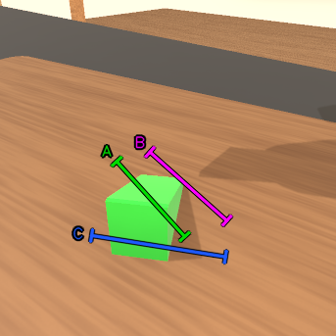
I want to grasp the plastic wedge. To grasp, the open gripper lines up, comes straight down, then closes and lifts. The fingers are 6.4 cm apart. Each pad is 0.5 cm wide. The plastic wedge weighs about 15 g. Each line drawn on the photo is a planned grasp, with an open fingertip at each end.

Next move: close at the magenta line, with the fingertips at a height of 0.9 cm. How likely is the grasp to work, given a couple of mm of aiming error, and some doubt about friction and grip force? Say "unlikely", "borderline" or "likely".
unlikely
